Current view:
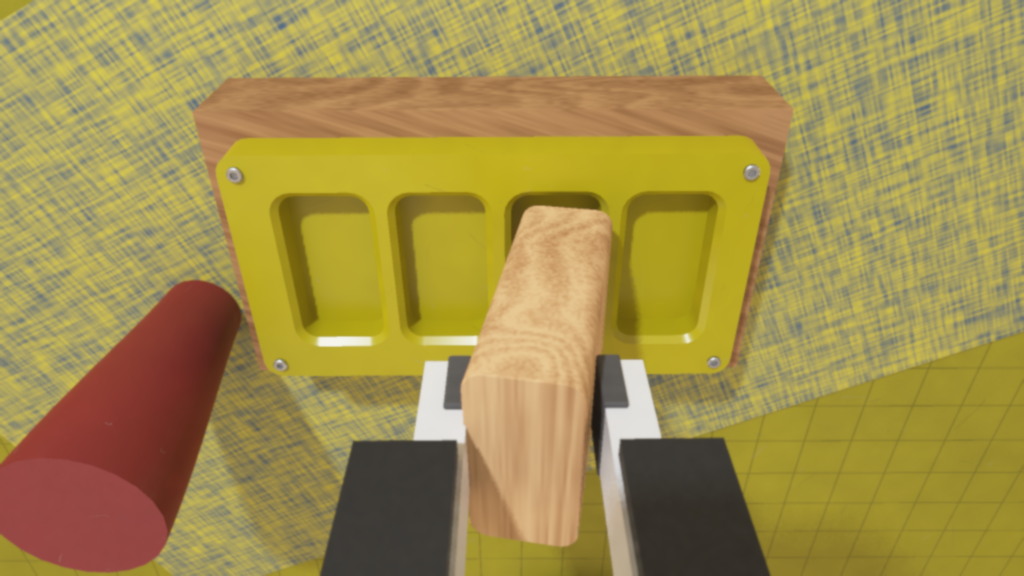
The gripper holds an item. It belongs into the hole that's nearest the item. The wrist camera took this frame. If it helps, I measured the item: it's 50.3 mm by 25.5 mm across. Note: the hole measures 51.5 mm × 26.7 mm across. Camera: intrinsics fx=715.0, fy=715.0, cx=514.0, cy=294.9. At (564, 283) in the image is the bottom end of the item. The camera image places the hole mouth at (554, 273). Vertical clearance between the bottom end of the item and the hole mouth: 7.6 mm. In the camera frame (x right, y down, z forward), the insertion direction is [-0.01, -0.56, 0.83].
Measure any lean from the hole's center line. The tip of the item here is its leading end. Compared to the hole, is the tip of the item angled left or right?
Right.
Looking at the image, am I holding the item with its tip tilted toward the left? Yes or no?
No
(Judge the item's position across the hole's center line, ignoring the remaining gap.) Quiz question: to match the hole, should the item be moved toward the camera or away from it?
Away from it
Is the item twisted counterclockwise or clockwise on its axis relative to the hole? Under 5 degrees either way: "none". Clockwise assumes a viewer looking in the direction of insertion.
none
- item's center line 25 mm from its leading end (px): (553, 333)
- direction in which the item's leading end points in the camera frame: [0.18, -0.56, 0.81]
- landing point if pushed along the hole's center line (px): (563, 269)
